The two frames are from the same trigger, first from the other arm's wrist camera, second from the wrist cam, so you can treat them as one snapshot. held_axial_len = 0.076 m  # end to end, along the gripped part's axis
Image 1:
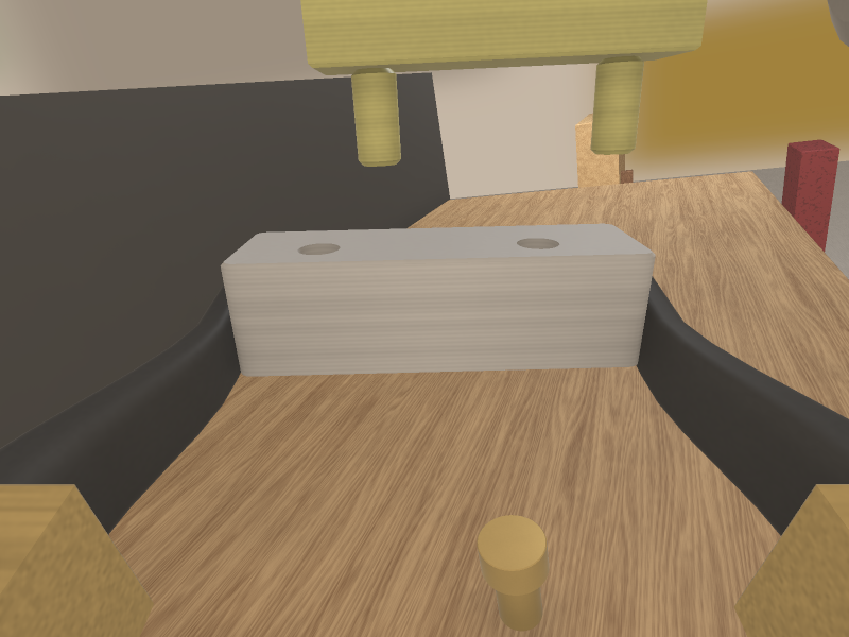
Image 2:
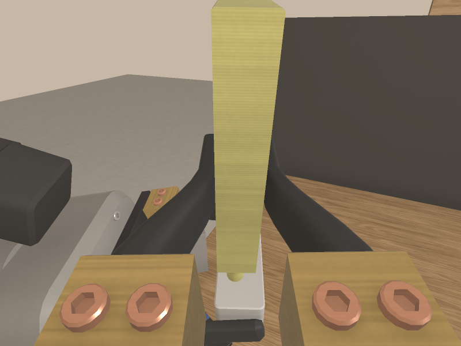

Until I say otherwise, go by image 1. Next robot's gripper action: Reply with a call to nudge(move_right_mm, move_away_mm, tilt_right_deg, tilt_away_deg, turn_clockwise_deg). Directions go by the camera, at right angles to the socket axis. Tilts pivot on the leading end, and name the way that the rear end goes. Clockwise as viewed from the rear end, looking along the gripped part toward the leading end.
nudge(-9.0, -1.1, 1, -2, 2)
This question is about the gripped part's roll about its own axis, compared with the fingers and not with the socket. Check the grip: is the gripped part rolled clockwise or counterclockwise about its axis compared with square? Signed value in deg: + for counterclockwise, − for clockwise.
0
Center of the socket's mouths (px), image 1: (428, 246)
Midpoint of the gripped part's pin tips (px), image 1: (496, 159)
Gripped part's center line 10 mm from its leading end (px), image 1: (497, 73)
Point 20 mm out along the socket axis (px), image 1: (425, 85)
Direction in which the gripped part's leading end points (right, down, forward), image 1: [0.04, 0.93, 0.36]
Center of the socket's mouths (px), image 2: (235, 239)
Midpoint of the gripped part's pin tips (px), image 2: (235, 239)
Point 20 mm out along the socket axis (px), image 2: (234, 205)
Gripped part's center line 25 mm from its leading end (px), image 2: (237, 186)
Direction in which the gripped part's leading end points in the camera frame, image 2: [-0.02, 0.81, 0.58]
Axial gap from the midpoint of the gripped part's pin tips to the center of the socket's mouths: 11.2 mm
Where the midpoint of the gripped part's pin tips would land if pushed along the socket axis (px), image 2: (235, 258)
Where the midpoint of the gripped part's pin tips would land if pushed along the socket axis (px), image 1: (494, 243)
